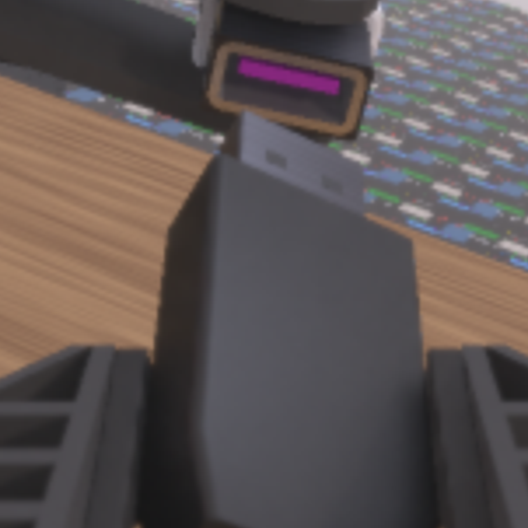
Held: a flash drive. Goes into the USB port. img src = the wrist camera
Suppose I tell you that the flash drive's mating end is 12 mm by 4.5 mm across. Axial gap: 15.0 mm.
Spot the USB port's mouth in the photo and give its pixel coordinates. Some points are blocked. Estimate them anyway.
(287, 89)

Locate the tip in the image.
(291, 155)

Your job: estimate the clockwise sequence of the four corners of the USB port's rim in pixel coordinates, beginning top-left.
(228, 50), (357, 79), (344, 126), (217, 98)

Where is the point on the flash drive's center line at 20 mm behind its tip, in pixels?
(290, 296)

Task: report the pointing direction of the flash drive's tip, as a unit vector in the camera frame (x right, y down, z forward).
[0.01, -0.58, 0.82]

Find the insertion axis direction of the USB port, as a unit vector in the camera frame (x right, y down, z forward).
[0.00, -0.46, 0.89]

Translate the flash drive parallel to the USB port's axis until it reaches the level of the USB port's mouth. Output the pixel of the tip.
(291, 89)

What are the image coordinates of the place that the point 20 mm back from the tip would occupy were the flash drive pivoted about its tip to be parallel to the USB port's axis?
(292, 265)

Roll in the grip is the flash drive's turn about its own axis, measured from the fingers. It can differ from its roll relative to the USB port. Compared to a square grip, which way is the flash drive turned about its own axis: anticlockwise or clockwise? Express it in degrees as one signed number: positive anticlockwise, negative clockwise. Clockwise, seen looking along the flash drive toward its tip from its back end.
-28

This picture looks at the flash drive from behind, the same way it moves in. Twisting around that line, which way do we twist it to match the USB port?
Counterclockwise.

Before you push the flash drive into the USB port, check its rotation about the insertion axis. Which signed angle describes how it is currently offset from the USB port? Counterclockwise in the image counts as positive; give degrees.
-15°

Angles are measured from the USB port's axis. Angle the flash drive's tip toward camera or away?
away

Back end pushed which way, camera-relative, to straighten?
Toward the camera.

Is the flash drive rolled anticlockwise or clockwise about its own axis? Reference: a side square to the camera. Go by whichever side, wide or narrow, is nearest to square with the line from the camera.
clockwise
